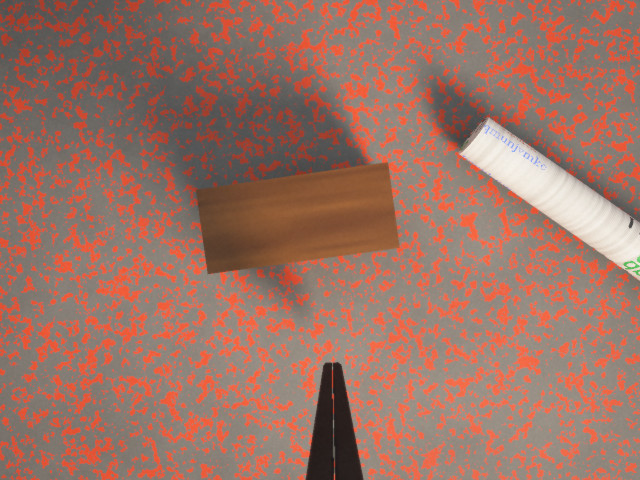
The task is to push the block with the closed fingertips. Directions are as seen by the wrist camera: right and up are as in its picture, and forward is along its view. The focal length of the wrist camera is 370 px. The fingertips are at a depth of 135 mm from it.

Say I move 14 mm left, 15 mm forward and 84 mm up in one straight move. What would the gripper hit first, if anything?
The block

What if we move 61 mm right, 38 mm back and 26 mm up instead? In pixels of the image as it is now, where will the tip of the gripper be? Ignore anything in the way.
(568, 318)

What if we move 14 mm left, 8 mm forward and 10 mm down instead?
(294, 386)

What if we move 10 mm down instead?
(332, 394)
